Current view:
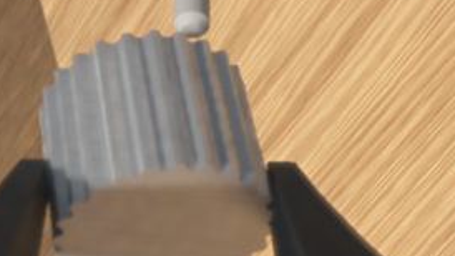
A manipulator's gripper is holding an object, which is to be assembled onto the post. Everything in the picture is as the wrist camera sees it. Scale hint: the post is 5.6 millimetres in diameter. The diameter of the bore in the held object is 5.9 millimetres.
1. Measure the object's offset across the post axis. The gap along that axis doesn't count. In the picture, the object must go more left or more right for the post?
More right
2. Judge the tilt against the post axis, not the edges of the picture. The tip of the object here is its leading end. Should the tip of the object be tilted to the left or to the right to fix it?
The tip should be tilted to the right.
